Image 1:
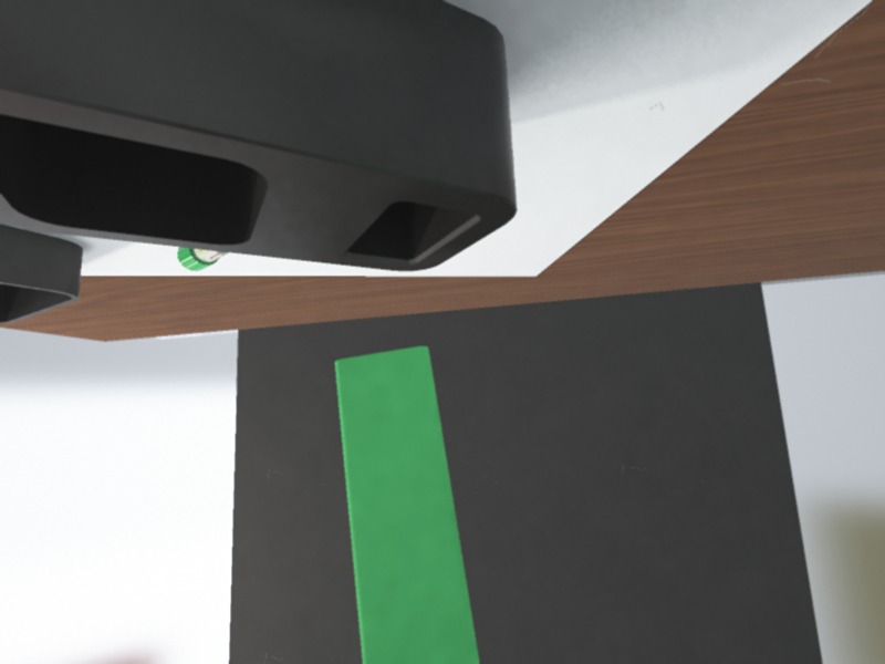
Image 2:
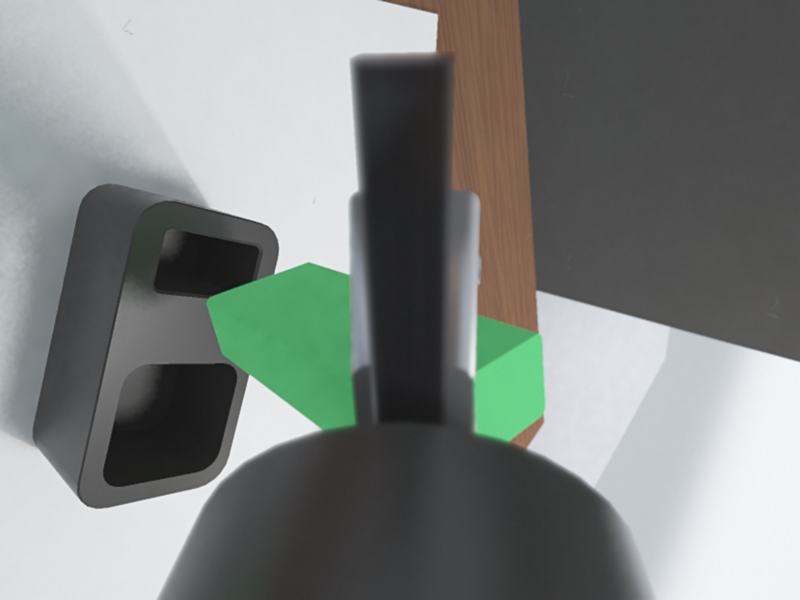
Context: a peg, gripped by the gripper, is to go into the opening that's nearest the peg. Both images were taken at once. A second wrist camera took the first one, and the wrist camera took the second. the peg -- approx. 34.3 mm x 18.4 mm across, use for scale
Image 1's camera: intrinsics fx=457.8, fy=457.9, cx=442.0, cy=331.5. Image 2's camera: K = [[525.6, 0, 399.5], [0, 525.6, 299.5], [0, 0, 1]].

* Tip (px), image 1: (391, 373)
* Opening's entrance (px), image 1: (406, 238)
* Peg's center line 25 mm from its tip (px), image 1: (406, 487)
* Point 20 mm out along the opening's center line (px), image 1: (408, 318)
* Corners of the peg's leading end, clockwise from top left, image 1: (333, 360), (427, 345), (433, 382), (365, 394)
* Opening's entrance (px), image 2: (212, 267)
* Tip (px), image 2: (269, 307)
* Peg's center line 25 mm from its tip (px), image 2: (311, 328)
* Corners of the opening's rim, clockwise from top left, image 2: (168, 228), (262, 247), (249, 300), (154, 290)
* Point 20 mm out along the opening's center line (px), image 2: (247, 281)
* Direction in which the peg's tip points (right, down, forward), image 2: [-0.63, -0.21, 0.75]
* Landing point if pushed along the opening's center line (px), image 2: (209, 280)
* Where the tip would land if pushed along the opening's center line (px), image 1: (388, 235)

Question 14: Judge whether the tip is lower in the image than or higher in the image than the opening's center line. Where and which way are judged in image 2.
Lower

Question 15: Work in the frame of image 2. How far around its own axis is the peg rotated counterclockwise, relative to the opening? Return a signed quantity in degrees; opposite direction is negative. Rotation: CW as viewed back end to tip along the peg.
29

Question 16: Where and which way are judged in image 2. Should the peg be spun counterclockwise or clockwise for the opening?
Clockwise

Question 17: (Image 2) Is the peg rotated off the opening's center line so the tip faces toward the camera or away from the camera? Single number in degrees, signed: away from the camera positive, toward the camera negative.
12

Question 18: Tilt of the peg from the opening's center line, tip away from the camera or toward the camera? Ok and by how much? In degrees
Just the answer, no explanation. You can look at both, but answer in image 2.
12° away
